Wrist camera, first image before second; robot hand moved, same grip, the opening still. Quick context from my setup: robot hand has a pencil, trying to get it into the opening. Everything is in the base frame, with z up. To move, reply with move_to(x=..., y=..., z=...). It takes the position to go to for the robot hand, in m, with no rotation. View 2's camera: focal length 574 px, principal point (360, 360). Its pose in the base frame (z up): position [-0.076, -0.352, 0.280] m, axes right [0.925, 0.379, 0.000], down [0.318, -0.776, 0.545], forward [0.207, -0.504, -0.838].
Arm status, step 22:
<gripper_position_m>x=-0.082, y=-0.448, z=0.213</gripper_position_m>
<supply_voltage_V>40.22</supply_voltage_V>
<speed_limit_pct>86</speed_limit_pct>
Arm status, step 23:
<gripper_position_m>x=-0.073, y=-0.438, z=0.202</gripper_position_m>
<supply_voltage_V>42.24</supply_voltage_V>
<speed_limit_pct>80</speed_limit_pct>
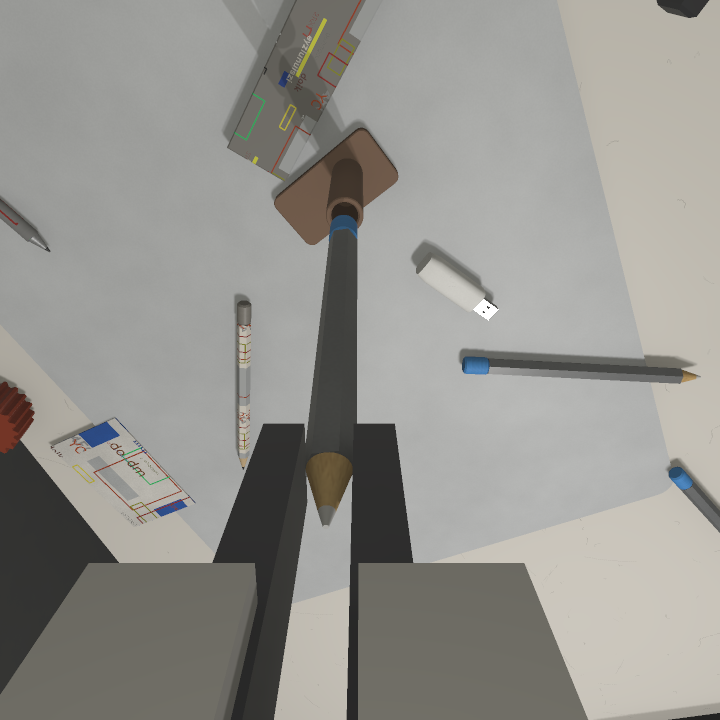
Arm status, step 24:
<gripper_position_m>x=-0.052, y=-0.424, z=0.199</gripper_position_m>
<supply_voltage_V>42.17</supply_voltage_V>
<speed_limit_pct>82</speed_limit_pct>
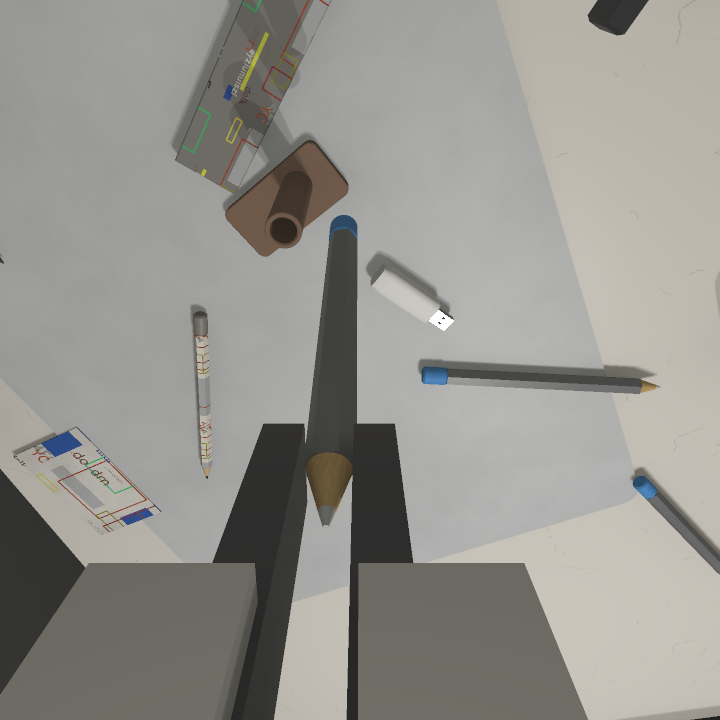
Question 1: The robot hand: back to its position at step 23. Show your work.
Now at x=-0.052, y=-0.424, z=0.199
Move by x=-0.021, y=-0.014, z=0.003
x: -0.052 - 0.021 = -0.073
y: -0.424 - 0.014 = -0.438
z: 0.199 + 0.003 = 0.202
Answer: move_to(x=-0.073, y=-0.438, z=0.202)
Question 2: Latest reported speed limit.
82%
